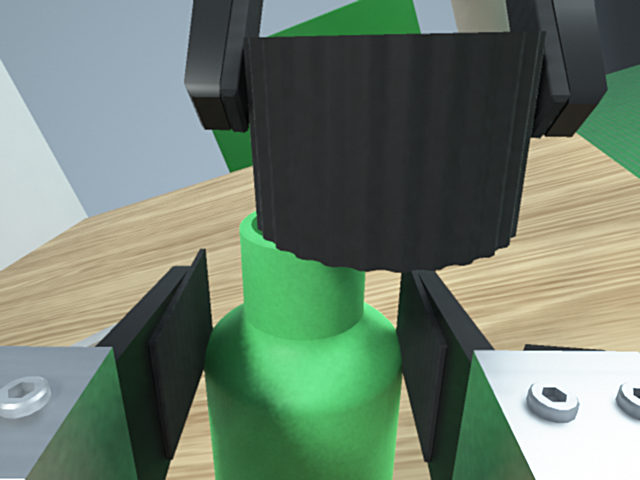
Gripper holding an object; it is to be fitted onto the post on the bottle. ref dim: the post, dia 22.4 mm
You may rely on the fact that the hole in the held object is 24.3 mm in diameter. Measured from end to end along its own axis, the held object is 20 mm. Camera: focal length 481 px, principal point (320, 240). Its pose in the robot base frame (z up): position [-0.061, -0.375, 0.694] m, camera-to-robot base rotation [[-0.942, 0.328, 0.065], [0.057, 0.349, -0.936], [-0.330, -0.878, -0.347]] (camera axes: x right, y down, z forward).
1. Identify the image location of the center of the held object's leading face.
(382, 216)
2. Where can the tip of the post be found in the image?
(304, 222)
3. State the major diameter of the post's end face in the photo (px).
124 px
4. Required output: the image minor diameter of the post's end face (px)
45 px
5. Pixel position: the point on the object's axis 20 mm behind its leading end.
(388, 36)
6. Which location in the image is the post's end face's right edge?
(365, 224)
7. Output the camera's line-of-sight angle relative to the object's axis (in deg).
70°
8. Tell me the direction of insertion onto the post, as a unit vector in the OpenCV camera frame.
[-0.01, 0.92, 0.39]
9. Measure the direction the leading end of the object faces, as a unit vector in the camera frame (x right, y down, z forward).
[0.02, 0.92, 0.39]
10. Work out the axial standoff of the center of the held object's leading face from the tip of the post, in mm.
10 mm
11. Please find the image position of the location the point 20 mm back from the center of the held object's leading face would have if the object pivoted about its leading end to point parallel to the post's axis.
(394, 36)
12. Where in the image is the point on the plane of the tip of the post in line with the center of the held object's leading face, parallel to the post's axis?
(377, 289)
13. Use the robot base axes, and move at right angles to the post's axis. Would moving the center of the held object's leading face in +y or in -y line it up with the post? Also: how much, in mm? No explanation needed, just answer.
-y, 24 mm
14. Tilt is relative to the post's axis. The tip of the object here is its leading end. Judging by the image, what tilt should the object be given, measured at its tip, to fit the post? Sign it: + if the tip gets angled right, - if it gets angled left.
-2°
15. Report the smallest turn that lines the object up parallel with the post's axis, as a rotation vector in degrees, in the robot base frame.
[0, -2, 0]
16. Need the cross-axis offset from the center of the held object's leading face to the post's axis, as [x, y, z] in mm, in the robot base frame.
[7.9, -24.3, 4.1]
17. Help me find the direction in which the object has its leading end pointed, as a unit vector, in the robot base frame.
[0.31, -0.04, -0.95]
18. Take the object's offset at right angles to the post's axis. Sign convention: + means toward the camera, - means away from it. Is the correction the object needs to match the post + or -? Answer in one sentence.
The correction is -.
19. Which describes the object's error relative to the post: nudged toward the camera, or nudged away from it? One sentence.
It's nudged toward the camera.
